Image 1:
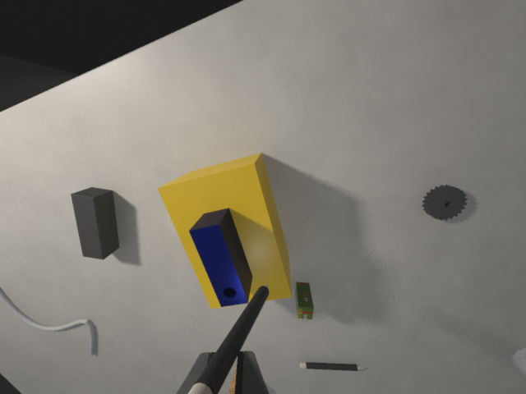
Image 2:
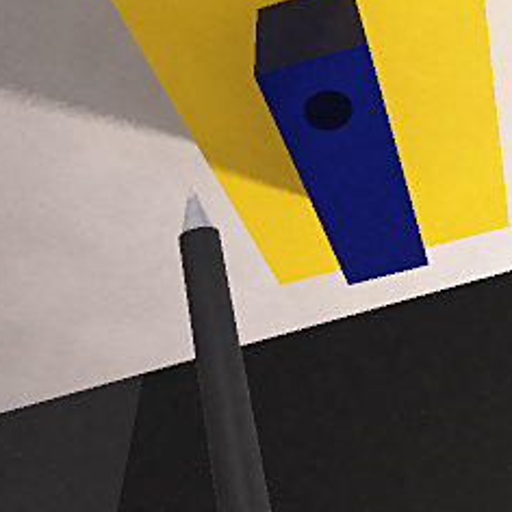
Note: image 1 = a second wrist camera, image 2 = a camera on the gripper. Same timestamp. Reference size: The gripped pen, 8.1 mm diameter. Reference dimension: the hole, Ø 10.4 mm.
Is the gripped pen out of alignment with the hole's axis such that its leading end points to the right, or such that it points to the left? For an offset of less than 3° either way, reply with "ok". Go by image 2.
left
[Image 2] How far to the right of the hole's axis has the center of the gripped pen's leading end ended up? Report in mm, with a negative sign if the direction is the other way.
-27.9
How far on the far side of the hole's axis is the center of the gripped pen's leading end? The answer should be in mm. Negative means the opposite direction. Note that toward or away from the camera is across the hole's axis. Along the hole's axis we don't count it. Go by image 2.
17.9
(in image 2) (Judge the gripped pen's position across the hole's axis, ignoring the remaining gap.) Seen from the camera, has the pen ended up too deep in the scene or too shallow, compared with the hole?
Too deep
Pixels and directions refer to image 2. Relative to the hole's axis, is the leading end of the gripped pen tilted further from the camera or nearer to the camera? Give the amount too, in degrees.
19° nearer
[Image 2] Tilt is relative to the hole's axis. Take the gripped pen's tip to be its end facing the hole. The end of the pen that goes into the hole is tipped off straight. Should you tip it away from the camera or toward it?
away
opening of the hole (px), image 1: x=229, y=292
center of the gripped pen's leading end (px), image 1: x=267, y=285
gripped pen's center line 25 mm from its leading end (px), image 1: x=257, y=301
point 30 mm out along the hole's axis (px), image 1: x=219, y=328
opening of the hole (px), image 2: x=328, y=111
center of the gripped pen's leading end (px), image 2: x=191, y=187
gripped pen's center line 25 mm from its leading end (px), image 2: x=209, y=300
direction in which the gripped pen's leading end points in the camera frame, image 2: [-0.28, -0.83, 0.48]
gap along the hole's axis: 5.0 mm
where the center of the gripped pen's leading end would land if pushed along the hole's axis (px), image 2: x=193, y=172
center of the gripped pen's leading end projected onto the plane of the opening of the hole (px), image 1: x=267, y=280
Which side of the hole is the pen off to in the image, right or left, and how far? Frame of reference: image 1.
Right, 26.9 mm
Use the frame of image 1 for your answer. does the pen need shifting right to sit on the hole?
no
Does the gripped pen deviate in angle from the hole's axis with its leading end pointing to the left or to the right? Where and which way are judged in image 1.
right
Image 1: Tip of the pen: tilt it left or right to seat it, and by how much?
Left by 14°
